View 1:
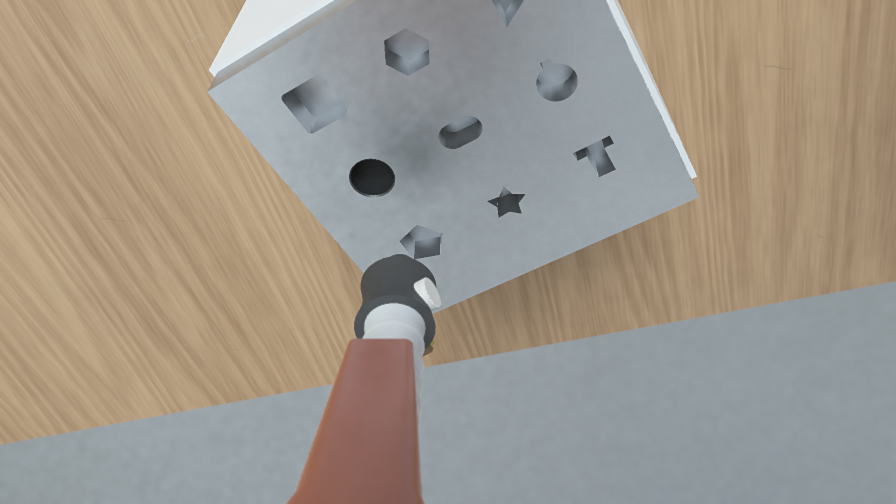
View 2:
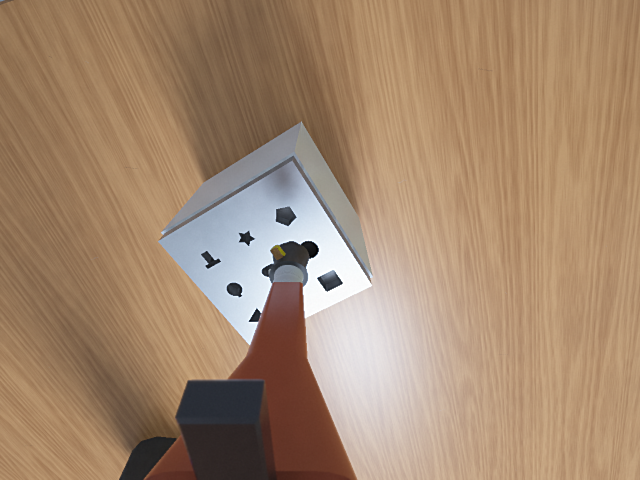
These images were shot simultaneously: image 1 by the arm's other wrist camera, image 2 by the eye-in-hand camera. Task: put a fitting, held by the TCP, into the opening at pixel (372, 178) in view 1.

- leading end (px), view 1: [400, 268]
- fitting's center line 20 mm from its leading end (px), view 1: [395, 323]
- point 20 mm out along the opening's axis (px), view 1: [364, 230]
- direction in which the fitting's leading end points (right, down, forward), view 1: [0.00, -0.54, 0.84]
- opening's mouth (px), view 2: [308, 249]
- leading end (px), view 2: [291, 247]
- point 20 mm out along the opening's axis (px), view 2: [307, 269]
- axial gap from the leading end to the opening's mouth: 19.1 mm
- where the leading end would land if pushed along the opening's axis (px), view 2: [294, 230]
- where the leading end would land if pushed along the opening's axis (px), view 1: [404, 217]
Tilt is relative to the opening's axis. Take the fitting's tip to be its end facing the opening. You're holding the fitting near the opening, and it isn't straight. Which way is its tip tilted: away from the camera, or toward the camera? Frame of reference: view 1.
away
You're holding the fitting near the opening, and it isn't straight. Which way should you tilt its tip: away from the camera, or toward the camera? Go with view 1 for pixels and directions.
toward
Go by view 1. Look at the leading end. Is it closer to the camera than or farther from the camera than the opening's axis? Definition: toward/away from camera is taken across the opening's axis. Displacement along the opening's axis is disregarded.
farther
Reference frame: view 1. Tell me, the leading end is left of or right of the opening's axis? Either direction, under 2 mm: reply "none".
right
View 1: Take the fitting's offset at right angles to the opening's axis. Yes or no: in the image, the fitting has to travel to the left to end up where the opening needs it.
Yes
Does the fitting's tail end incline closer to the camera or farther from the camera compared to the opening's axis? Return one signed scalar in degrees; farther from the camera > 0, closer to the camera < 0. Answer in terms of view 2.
6
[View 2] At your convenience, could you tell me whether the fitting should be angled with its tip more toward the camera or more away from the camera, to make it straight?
Away
